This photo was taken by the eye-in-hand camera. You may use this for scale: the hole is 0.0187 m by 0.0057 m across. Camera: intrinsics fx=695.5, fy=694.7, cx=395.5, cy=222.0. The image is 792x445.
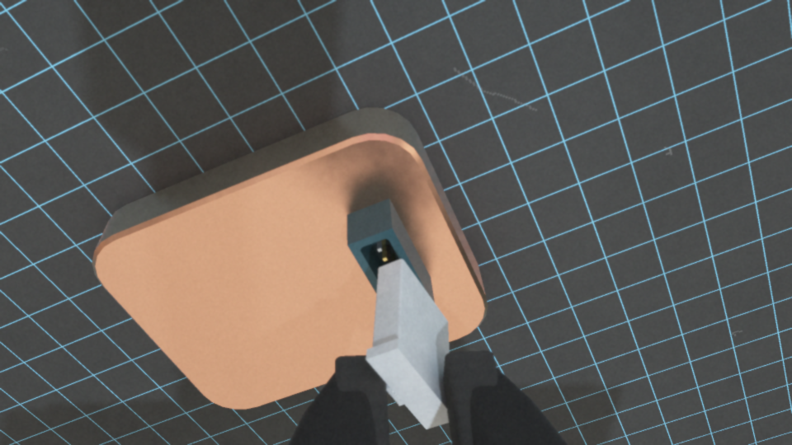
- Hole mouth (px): [393, 278]
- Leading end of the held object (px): [414, 295]
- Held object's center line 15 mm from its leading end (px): [413, 359]
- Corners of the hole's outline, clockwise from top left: [358, 248], [387, 237], [425, 306], [398, 315]
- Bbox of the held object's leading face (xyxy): [377, 257, 449, 330]
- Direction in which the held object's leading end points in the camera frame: [0.03, -0.62, 0.79]

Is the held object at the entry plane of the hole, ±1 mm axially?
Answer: No
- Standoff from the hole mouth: 6.7 mm
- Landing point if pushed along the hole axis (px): [411, 271]
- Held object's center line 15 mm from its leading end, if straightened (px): [422, 356]

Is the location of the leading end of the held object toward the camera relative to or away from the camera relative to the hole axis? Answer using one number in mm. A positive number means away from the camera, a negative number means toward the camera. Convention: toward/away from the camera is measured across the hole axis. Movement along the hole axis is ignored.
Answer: -1.3

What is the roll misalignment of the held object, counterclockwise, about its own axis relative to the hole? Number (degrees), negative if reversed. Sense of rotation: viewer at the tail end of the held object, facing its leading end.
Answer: 6

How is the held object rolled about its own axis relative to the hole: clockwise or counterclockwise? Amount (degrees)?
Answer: 6 degrees counterclockwise

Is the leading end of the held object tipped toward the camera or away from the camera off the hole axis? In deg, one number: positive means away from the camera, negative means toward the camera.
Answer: -2

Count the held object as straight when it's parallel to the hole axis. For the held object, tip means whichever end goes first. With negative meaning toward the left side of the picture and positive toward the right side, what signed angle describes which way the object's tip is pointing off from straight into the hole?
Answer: +6°

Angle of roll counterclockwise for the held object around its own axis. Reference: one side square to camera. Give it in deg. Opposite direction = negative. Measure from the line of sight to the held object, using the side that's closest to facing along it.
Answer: 29

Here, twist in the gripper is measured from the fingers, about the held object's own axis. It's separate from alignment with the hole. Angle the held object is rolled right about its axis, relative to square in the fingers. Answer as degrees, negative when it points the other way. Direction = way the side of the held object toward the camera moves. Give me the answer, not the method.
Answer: -30

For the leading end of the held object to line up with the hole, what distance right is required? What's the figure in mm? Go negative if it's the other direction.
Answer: -3.6
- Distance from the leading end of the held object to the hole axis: 3.8 mm
